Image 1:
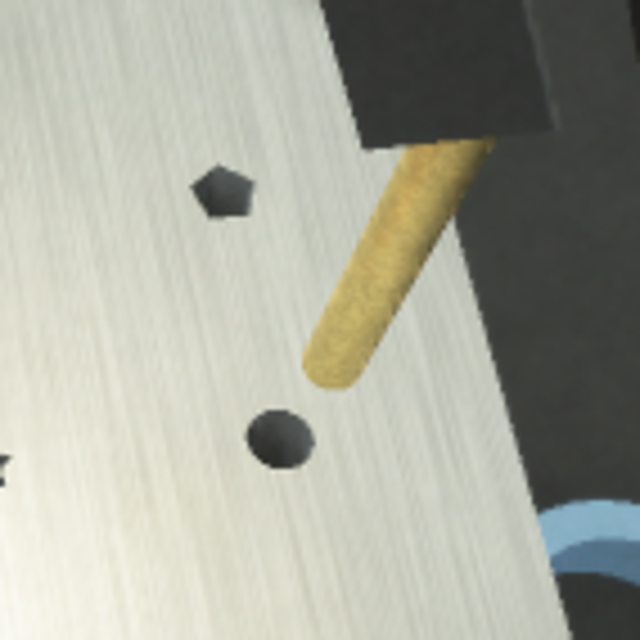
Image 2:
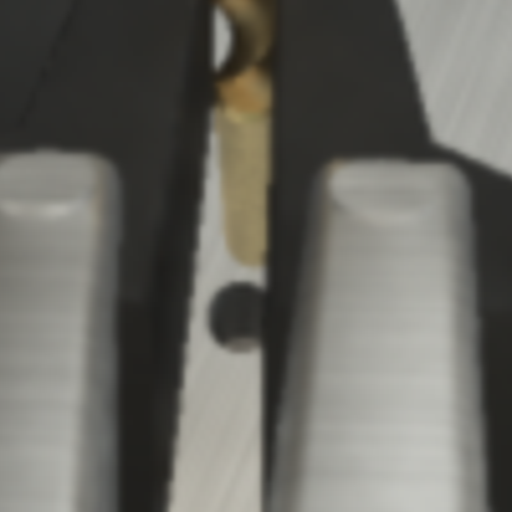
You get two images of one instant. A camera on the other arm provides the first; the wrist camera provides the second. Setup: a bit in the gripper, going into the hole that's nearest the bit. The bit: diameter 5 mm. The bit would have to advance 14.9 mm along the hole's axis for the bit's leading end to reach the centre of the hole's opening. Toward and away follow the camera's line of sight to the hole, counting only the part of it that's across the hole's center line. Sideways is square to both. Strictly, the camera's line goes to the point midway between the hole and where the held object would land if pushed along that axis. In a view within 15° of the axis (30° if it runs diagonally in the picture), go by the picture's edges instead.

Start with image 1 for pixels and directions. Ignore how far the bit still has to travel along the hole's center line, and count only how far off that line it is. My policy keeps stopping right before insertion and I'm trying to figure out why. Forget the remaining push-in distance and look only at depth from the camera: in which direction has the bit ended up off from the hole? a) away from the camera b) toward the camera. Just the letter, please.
b
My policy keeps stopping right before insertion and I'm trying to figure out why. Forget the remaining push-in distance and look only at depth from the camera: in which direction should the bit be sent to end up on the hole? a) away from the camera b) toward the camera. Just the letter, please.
a
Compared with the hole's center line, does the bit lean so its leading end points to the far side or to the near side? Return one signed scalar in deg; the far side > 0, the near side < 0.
0.0
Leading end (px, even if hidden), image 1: (330, 367)
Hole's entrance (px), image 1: (280, 439)
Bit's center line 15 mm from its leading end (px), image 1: (392, 249)
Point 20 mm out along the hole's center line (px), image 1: (349, 306)
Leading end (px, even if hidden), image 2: (254, 238)
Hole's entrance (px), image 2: (241, 316)
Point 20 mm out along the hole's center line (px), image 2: (236, 240)
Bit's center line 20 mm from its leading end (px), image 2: (250, 146)
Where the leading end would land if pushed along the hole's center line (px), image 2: (256, 295)
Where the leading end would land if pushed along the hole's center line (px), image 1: (280, 461)
